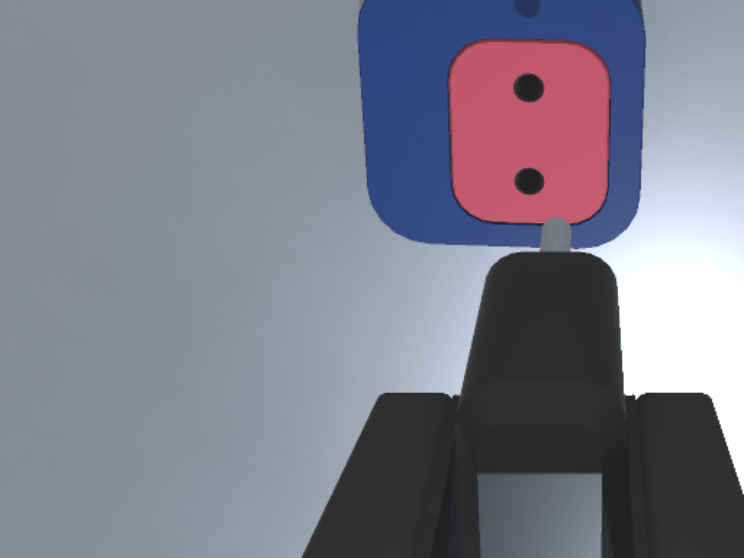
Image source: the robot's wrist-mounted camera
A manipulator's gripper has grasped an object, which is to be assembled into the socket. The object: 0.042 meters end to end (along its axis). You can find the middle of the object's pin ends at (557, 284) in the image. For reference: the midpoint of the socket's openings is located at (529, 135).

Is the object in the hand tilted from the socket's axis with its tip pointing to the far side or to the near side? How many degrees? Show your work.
Tip at (557, 284)
30 mm back along its center line: (547, 445)
If it were straight, that would be at (537, 447)
The difference has a component of 3.8 px to the near side
At about 7.18 px/mm, that's 3.8 / 7.18 = 0.5 mm
Its tail end leans asin(0.5 / 30) = 1° that way, so its tip points to the far side
So: 1° to the far side
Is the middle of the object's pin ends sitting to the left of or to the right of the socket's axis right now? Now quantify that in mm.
9.2 mm right
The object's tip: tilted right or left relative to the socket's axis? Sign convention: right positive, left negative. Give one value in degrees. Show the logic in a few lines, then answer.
Tip at (557, 284)
30 mm back along its center line: (547, 445)
If it were straight, that would be at (537, 447)
The difference has a component of 9.0 px right
At about 8.79 px/mm, that's 9.0 / 8.79 = 1.0 mm
Its tail end leans asin(1.0 / 30) = 2° that way, so its tip points left
So: -2
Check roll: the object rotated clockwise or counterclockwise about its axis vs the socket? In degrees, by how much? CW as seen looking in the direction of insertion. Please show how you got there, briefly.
Across its tip, its midline runs from (543, 284) to (571, 284)
Matched to the socket, that would run from (543, 283) to (571, 284)
So it's rolled about 1° counterclockwise
So: 1° counterclockwise
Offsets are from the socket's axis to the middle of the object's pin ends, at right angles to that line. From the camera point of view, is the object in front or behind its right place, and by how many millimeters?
Behind, 9.6 mm
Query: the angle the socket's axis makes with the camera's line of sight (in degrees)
26
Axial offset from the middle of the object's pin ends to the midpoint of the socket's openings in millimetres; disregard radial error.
29.0 mm
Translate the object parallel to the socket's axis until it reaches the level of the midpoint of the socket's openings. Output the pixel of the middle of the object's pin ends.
(568, 189)
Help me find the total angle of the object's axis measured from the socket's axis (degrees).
2
